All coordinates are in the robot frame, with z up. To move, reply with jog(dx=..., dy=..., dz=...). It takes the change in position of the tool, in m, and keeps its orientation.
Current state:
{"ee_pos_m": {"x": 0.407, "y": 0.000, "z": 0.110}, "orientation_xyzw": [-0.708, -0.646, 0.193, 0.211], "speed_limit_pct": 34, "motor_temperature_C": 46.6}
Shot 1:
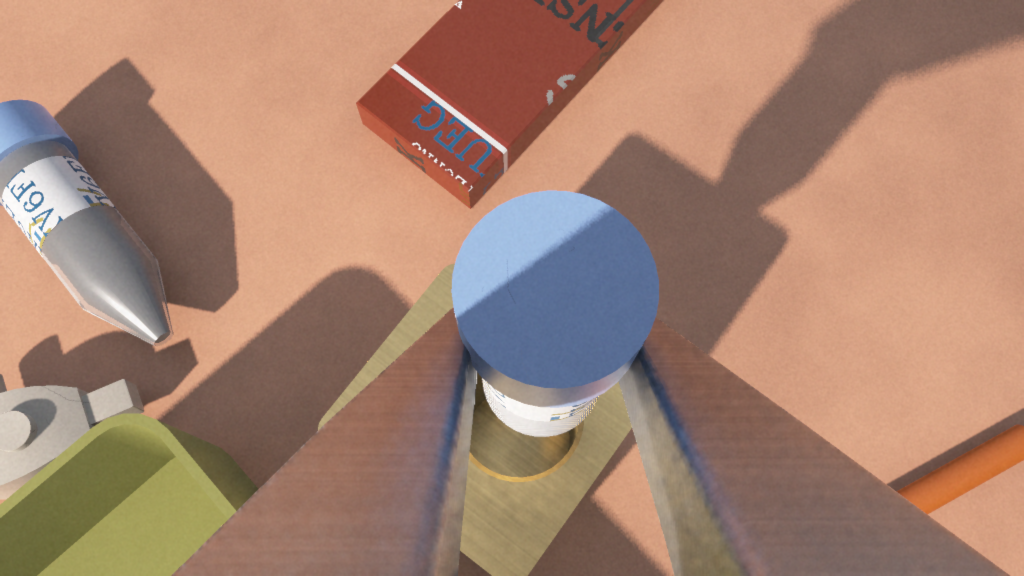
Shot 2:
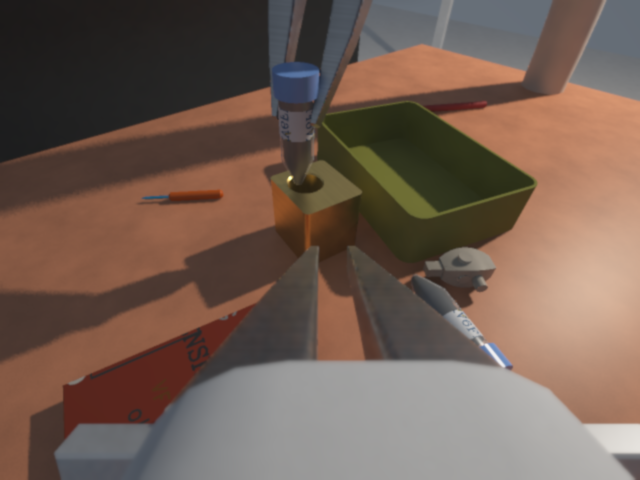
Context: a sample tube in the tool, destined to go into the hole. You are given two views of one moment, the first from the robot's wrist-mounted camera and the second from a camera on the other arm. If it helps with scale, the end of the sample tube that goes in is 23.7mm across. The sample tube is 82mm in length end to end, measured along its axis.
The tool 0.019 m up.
jog(dx=0.000, dy=0.000, dz=0.019)
